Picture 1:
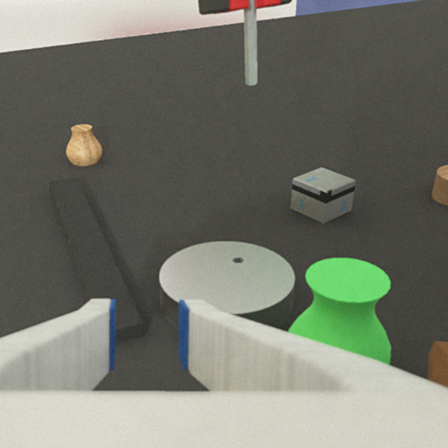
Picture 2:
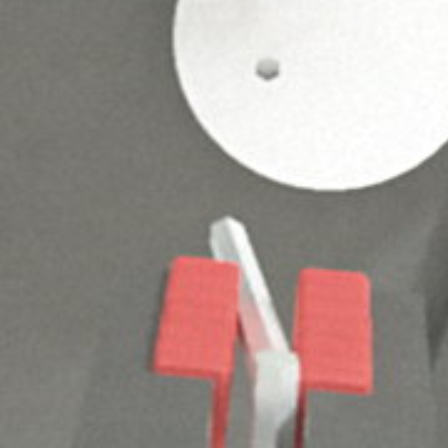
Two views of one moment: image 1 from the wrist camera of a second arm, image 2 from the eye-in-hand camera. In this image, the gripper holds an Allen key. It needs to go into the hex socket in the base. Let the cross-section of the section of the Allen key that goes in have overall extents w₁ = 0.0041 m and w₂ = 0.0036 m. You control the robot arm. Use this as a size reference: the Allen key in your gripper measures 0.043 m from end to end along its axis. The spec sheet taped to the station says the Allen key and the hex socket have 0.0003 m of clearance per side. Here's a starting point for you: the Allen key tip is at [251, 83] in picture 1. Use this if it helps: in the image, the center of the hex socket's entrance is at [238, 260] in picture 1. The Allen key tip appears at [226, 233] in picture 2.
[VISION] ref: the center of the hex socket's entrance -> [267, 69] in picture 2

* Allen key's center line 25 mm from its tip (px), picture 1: [250, 8]
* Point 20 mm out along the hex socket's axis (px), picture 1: [239, 215]
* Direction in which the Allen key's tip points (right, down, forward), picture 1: [0.12, 0.75, 0.65]
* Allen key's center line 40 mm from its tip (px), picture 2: [273, 375]
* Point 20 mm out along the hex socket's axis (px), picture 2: [268, 102]
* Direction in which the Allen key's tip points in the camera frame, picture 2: [-0.08, -0.10, 0.99]
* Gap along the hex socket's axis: 68.3 mm
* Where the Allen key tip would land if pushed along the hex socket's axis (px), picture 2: [236, 81]
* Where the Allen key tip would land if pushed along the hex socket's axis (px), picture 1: [244, 254]
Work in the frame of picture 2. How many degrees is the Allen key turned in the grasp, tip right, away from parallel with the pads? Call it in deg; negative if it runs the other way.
-9
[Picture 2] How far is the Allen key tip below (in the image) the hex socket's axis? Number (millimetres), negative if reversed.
2.1
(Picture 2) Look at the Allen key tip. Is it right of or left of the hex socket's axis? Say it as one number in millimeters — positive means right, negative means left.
-5.3
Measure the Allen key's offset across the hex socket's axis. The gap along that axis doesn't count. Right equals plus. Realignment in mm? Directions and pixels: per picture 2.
5.3 mm
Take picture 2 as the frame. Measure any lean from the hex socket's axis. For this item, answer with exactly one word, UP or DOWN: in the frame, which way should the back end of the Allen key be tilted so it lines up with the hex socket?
DOWN
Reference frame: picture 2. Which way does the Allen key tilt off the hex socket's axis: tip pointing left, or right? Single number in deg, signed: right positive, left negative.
-7
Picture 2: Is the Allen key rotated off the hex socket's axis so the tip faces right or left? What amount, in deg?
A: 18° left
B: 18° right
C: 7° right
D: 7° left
D
